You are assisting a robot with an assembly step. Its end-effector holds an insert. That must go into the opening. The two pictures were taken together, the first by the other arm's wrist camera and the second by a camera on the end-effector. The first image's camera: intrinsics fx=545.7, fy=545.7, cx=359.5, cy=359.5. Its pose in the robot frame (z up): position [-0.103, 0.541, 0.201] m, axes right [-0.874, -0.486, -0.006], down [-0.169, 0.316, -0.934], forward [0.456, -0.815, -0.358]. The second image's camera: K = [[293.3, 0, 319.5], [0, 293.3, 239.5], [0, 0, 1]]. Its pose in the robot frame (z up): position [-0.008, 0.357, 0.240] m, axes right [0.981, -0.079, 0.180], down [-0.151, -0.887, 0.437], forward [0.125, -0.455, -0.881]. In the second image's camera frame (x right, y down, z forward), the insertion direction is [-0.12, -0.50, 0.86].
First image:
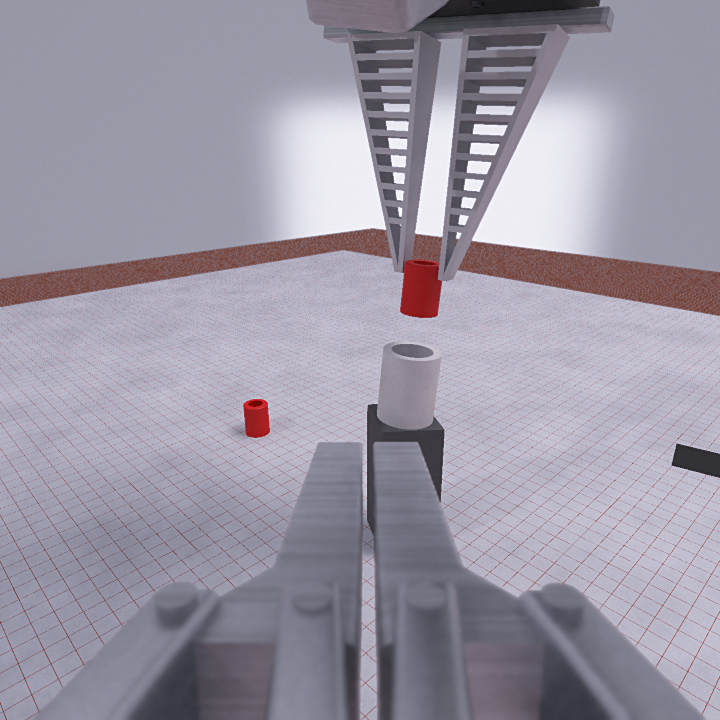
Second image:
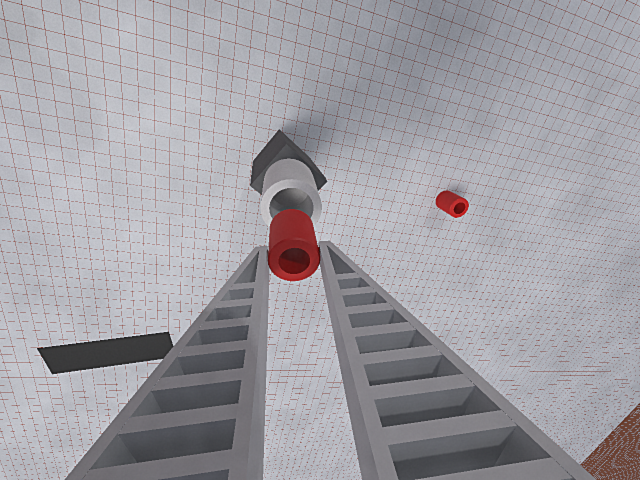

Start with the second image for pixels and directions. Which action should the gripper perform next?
It's lined up and straight, so push it straight in.
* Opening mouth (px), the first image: (412, 350)
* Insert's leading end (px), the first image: (418, 312)
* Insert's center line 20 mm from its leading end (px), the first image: (423, 271)
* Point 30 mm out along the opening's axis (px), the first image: (419, 291)
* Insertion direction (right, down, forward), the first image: [-0.08, 0.94, 0.34]
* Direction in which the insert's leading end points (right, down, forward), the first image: [-0.08, 0.94, 0.34]
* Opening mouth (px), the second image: (291, 208)
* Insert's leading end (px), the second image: (291, 229)
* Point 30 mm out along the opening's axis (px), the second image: (294, 240)
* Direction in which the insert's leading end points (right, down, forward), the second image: [-0.12, -0.50, 0.86]
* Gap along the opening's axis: 19.3 mm
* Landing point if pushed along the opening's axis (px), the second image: (290, 210)
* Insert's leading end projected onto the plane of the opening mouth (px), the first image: (414, 350)
